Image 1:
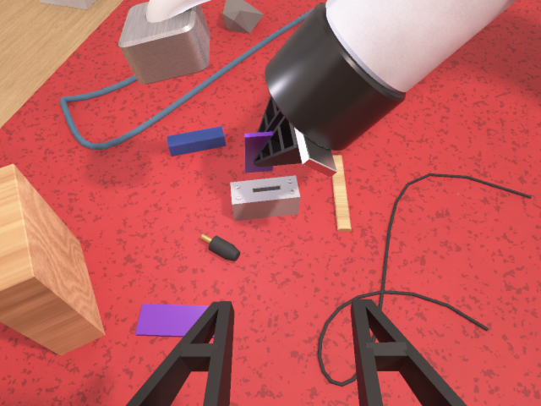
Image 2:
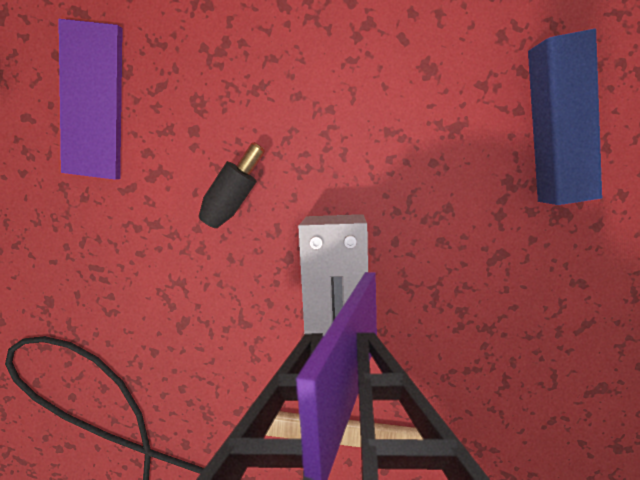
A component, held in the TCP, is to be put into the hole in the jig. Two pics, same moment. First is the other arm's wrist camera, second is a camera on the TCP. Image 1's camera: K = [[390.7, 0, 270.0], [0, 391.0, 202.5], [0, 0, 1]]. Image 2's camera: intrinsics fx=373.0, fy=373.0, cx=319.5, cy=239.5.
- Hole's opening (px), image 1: [266, 188]
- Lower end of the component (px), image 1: [258, 170]
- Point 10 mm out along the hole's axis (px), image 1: [266, 180]
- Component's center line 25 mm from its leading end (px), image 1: [259, 154]
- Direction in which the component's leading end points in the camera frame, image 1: [-0.06, 0.36, 0.93]
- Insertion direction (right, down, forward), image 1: [0.02, 0.57, 0.82]
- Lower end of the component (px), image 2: [371, 306]
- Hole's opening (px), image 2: [337, 309]
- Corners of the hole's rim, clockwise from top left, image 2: [330, 277], [341, 277], [344, 341], [333, 341]
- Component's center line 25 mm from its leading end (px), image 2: [350, 350]
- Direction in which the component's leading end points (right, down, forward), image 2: [0.31, -0.23, 0.92]
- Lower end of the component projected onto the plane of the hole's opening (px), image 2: [368, 294]
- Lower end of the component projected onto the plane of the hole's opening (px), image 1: [259, 179]

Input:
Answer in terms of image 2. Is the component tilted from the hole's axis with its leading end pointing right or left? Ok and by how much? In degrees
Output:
15° right

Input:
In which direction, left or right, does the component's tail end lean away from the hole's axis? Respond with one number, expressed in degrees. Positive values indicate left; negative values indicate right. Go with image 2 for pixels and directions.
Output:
+15

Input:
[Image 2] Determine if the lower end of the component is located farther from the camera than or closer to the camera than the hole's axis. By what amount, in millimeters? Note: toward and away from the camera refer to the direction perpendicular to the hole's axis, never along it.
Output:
5 mm closer

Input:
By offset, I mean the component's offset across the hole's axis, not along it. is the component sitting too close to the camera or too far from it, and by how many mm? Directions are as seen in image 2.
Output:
too close to the camera, 5 mm

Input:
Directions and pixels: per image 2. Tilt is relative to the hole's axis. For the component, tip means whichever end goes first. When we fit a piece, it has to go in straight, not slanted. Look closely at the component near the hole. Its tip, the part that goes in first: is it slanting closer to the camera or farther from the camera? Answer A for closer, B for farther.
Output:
A

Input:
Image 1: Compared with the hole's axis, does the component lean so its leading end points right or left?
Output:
Left

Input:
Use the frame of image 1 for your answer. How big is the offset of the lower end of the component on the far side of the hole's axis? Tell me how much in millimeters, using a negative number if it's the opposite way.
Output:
+10

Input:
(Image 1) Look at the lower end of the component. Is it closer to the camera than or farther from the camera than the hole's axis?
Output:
Farther
